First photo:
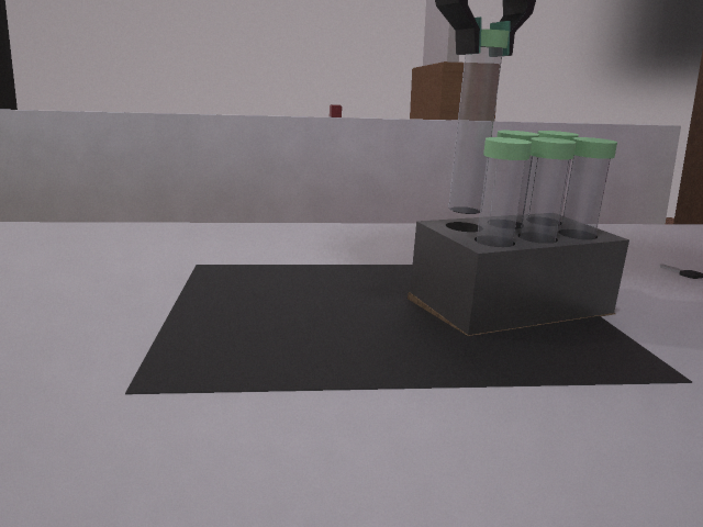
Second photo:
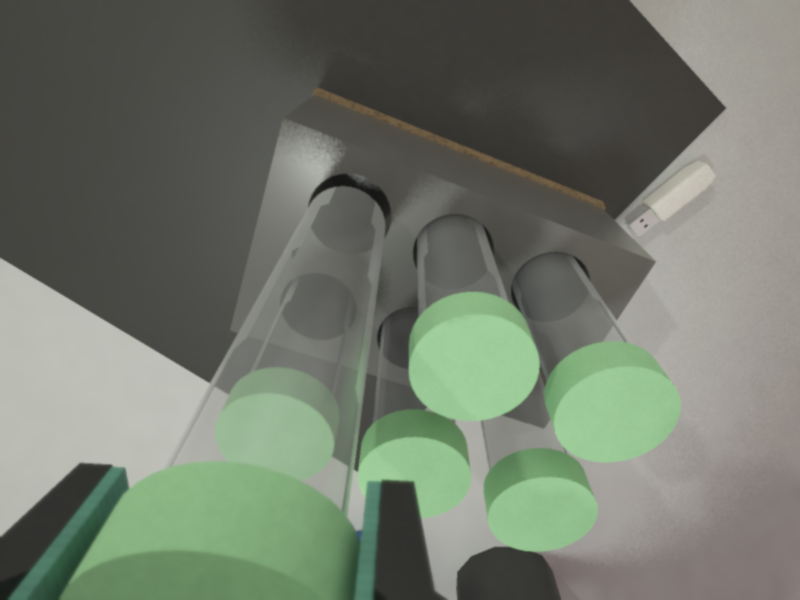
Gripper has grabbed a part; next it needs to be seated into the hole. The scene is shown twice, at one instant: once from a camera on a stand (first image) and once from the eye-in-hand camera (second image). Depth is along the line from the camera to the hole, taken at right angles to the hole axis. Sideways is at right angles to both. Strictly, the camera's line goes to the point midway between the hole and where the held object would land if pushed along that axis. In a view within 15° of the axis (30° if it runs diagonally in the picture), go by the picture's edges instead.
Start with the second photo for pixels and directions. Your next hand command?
It's lined up and straight, so push it straight in.
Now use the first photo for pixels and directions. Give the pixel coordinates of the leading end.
[465, 210]
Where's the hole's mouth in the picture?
[464, 226]
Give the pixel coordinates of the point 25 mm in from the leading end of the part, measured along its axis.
[468, 178]
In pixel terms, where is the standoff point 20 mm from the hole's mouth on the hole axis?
[467, 202]
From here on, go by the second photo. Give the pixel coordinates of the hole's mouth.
[349, 215]
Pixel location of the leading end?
[345, 225]
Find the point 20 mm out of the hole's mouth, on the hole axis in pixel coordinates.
[342, 236]
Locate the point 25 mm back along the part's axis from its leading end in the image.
[335, 254]
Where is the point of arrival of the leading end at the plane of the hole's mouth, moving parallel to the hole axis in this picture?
[349, 212]
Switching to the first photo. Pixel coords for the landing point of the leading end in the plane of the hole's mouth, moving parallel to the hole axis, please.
[463, 226]
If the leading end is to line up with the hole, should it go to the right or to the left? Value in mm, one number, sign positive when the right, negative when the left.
1
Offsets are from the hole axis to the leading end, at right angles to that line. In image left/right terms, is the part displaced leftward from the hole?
Yes
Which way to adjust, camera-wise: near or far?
Near.
